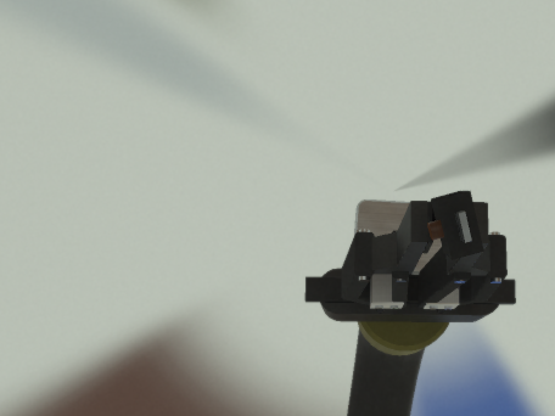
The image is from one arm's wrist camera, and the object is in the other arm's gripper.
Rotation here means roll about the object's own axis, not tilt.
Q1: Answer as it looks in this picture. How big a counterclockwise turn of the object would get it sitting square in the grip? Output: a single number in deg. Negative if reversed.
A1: -16.4
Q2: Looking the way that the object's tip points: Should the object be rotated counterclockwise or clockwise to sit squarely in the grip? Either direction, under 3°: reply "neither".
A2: counterclockwise
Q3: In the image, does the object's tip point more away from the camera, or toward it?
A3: toward
